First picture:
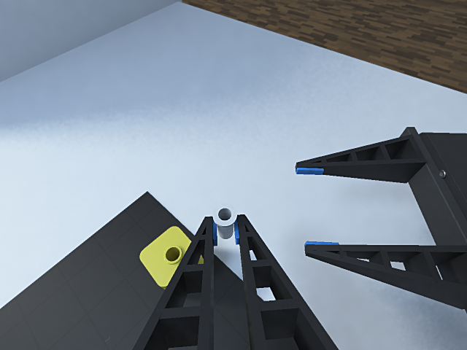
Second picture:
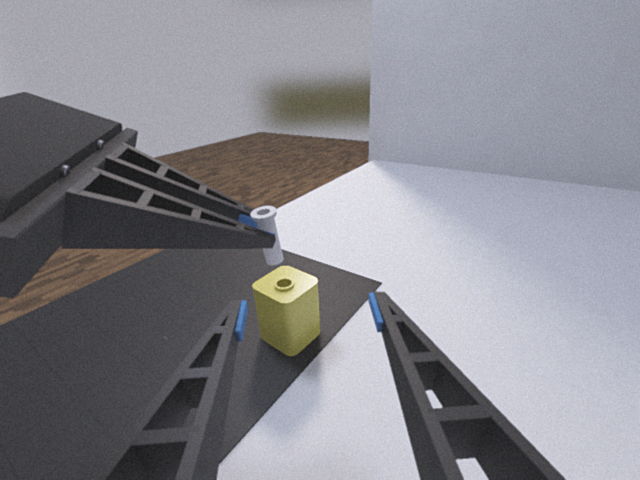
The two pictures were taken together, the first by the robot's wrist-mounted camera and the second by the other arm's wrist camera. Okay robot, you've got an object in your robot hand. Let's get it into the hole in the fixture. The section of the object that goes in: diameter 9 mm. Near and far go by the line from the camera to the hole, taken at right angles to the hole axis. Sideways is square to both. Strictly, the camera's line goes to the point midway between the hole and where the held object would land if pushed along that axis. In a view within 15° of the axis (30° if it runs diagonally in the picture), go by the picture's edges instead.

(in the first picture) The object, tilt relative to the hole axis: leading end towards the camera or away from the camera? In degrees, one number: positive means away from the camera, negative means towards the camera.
6.5

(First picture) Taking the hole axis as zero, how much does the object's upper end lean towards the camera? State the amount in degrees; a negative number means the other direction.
6.5

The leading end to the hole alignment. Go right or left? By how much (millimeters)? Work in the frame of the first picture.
37 mm left

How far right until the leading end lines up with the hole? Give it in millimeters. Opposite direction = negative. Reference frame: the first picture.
-37

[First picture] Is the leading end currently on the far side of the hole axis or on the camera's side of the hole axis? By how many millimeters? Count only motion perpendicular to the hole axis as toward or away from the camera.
25 mm to the camera's side

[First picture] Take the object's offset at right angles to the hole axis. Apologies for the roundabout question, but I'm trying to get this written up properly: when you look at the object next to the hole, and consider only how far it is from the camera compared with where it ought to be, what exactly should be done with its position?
Move it farther from the camera

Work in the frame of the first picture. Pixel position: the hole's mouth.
(172, 254)

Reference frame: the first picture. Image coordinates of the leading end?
(225, 231)

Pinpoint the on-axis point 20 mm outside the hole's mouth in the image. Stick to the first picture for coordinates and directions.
(165, 245)

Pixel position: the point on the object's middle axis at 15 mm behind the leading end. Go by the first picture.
(225, 223)

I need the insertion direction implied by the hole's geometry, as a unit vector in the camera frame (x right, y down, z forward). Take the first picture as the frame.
[0.06, 0.58, 0.81]

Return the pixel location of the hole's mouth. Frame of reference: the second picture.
(284, 283)

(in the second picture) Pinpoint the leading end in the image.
(274, 260)

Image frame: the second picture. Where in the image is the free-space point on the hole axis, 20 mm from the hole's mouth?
(281, 258)

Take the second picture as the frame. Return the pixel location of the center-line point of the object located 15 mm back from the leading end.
(269, 235)

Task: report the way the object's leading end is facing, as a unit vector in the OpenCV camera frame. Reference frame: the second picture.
[0.12, 0.84, 0.53]

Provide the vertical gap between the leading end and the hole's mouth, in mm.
45

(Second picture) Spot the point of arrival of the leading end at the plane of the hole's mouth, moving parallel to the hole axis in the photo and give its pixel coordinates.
(283, 327)

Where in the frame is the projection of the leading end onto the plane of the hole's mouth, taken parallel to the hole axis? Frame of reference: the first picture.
(231, 255)

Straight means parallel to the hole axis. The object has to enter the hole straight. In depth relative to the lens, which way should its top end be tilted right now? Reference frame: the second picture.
Away from the lens

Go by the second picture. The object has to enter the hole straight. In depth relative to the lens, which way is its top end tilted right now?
Toward the lens

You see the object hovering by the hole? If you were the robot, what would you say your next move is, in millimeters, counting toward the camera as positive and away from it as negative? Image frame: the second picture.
-44 mm

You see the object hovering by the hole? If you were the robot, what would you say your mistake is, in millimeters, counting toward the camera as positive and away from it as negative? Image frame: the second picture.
+44 mm
